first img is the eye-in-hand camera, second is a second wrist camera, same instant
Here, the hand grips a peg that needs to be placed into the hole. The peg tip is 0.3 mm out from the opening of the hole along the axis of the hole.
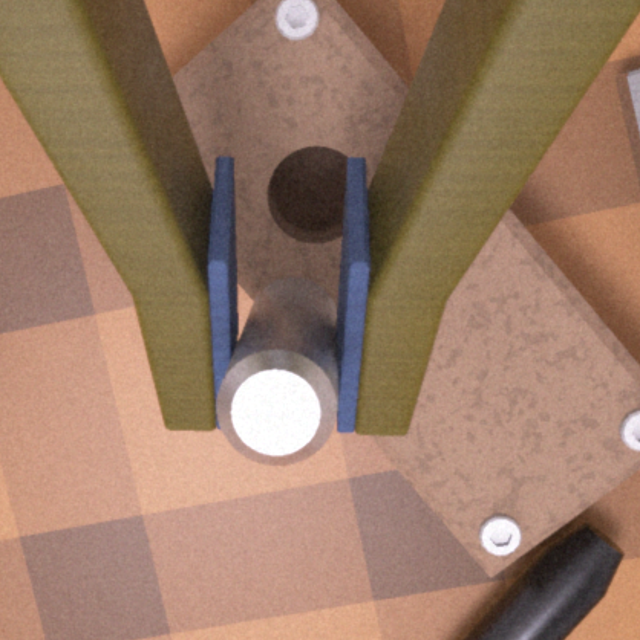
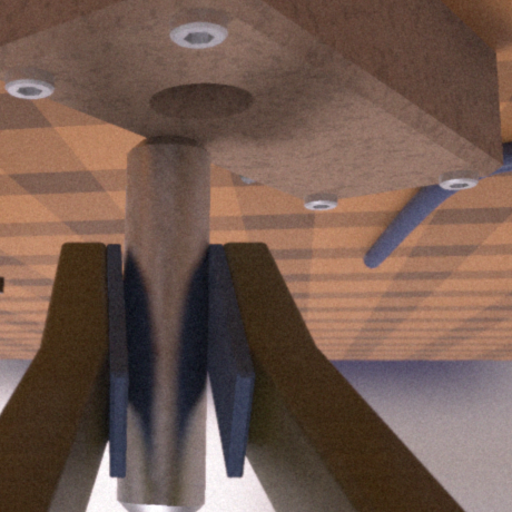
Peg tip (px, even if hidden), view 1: [294, 318]
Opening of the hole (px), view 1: [315, 195]
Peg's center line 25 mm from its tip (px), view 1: [286, 354]
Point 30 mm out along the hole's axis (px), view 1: [316, 213]
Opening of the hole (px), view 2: [201, 102]
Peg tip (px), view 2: [169, 144]
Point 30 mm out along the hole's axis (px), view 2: [202, 333]
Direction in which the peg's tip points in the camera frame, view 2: [0.04, -0.99, 0.16]
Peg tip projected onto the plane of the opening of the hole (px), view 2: [169, 142]
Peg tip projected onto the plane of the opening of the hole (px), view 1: [294, 317]
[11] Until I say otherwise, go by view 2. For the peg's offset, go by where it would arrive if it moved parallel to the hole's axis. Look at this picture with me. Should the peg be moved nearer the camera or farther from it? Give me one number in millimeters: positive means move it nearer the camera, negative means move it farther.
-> +17.1 mm
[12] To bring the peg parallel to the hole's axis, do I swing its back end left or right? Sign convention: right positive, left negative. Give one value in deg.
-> 1
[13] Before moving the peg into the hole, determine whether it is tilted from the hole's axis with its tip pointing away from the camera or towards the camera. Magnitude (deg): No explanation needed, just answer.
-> 1° towards
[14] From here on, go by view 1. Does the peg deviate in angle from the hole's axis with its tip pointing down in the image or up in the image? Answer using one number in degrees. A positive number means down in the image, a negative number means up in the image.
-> -1
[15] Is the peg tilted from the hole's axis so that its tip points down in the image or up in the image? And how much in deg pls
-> 1° up
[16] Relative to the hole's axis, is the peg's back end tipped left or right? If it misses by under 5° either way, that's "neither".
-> neither
